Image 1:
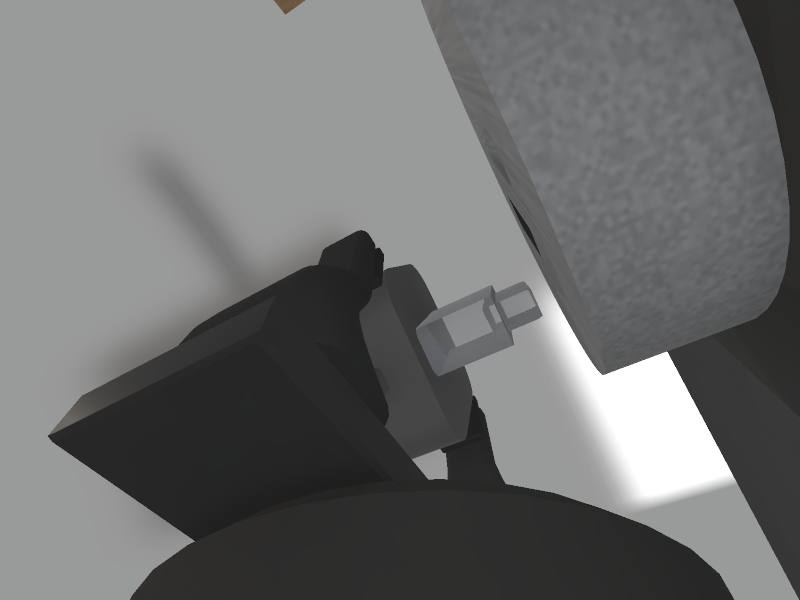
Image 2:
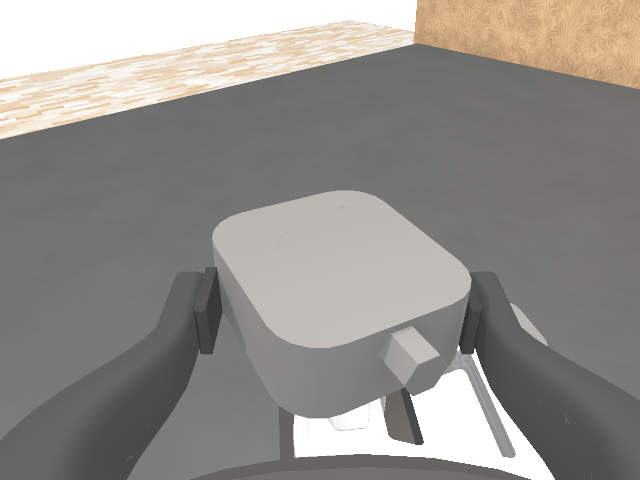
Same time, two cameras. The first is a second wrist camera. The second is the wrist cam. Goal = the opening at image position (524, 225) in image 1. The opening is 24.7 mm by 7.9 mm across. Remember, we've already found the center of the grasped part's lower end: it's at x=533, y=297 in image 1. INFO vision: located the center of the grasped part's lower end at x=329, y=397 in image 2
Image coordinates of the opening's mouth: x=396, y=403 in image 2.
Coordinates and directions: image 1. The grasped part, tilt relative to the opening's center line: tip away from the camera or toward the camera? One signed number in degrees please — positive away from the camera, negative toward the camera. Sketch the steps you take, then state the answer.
If it were straight, the grasped part would be seen about 90° from end-on
It's seen about 88° from end-on
Its back end leans 90 - 88 = 2° toward the camera, so its tip points away from the camera
Final answer: 2

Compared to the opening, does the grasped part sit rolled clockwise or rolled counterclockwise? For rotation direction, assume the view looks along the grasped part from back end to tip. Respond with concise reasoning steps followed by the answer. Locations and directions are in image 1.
Across its tip, its midline runs from x=526, y=284 to x=539, y=310
Matched to the opening, that would run from x=527, y=286 to x=538, y=308
So it's rolled about 23° counterclockwise
Final answer: Counterclockwise

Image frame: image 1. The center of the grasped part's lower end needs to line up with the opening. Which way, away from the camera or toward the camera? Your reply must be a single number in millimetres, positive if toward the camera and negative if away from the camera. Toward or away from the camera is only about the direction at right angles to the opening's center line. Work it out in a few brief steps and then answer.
Image 1: tip at x=533, y=297, opening at x=524, y=225
Image 2: tip at x=329, y=397, opening at x=396, y=403
Let g be the gap along the axis, d the offset away from image 1's camera, and s the offset downward in image 1
s ≈ 15.3 mm
In image 1 it looks 5.0 mm out along the axis: 1.0 g + 0.05 d = 5.0
In image 2 it looks -15.9 mm across the axis (right is positive): -0.69 d - 0.73 s = -15.9
Solving: g = 4.7 mm, d = 6.9 mm
Final answer: 6.9

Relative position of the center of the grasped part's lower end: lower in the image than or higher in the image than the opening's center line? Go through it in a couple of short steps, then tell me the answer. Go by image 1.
Tip at x=533, y=297, opening at x=524, y=225
Gap along the axis ≈ 4.7 mm
Pushed straight in, it lands at x=552, y=289
Its miss has a component of 69.1 px down in the image
Scale that way ≈ 4.5 px/mm
Offset = 69.1 / 4.5 = 15.4 mm
Final answer: Lower

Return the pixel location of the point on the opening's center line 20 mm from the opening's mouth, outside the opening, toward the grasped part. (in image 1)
x=441, y=265

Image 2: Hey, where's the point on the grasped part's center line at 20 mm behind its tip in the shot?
x=331, y=335

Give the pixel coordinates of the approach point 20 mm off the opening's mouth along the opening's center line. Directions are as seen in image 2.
x=403, y=343

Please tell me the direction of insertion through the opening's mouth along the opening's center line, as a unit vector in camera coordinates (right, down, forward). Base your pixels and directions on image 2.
[0.00, 0.85, 0.53]

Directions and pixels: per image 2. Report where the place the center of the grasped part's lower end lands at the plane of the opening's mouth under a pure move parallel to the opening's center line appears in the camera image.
x=329, y=410

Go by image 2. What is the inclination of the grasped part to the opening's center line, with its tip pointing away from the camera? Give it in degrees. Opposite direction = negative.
1
